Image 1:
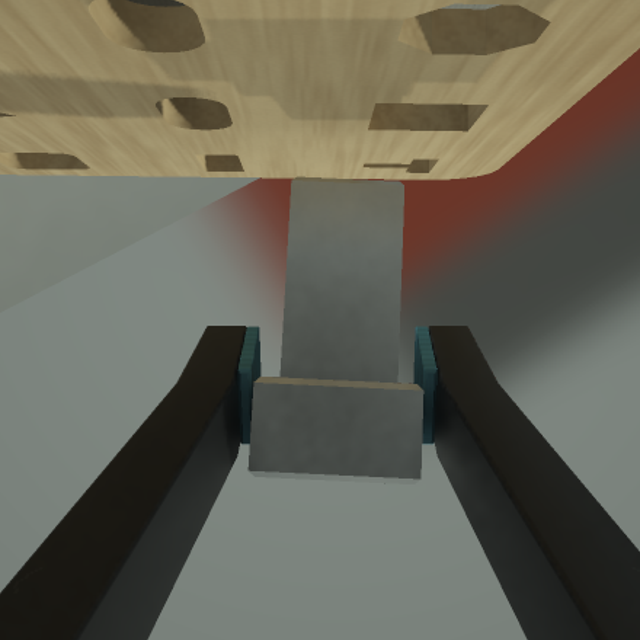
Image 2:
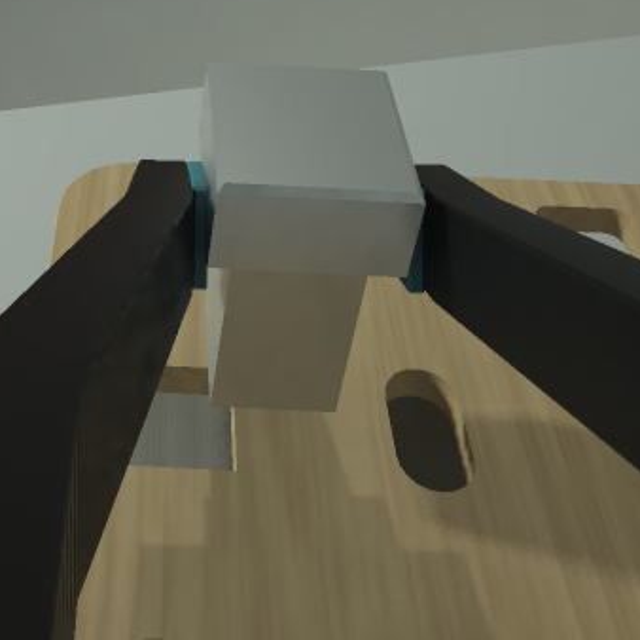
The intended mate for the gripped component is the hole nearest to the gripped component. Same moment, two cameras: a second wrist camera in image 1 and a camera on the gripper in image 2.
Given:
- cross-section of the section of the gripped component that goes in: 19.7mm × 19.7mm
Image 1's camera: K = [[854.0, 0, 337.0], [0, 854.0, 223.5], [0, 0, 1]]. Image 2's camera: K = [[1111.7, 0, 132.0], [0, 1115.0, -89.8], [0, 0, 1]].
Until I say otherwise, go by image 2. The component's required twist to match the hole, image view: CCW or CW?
CW
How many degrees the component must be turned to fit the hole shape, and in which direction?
2° clockwise
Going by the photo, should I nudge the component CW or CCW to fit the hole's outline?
Nudge it 2° CW.
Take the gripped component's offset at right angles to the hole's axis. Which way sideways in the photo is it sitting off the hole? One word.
right
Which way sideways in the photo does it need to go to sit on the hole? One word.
left
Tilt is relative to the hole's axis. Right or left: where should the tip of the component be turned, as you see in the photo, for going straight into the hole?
right
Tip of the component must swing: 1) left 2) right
2
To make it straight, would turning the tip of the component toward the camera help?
Yes
